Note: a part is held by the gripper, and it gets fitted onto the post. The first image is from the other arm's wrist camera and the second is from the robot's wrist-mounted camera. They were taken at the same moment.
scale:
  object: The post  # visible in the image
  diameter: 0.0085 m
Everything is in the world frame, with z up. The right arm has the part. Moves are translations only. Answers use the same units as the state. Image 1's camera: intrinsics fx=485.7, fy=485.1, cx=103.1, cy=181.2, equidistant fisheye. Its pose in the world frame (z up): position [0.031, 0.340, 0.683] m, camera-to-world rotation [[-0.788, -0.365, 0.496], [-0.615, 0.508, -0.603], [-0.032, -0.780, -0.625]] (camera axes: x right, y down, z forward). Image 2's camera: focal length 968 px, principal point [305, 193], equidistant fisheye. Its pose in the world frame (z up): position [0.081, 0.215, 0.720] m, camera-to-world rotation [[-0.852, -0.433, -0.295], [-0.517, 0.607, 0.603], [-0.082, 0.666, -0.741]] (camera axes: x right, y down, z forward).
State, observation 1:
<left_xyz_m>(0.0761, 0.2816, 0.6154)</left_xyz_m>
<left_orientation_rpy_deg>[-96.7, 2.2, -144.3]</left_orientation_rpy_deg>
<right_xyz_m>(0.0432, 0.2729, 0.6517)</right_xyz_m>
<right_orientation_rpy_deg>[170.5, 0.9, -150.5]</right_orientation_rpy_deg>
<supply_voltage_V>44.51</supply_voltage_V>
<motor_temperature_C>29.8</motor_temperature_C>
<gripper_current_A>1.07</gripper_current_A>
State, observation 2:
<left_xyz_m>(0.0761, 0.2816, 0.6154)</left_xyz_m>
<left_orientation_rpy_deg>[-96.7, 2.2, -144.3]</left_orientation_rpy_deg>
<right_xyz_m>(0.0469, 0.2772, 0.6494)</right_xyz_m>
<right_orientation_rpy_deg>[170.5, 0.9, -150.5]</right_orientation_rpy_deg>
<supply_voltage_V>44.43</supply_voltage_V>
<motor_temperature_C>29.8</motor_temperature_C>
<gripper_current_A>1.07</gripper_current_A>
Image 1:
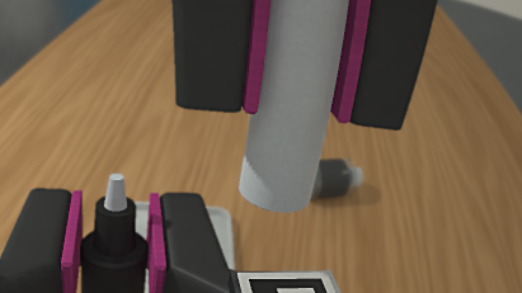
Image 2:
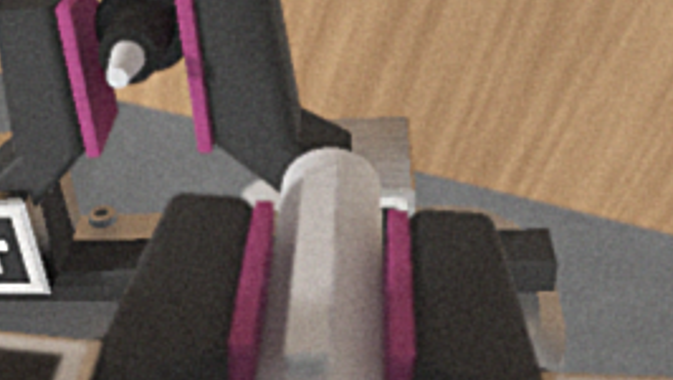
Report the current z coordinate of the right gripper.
0.6494 m
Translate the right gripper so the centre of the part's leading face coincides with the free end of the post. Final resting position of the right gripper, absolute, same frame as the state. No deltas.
(0.0743, 0.2819, 0.6432)
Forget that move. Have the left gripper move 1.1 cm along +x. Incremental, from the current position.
(0.0110, 0.0000, 0.0000)
